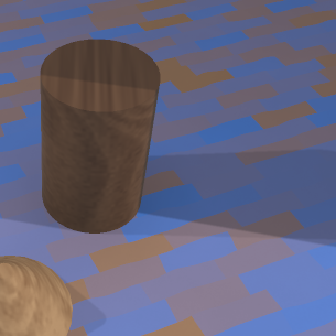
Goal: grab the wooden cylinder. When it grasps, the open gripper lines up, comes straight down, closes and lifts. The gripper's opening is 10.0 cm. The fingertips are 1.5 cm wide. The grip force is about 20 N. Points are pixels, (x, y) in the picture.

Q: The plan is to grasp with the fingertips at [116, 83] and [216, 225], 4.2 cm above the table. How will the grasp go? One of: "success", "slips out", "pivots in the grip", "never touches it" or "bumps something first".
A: slips out
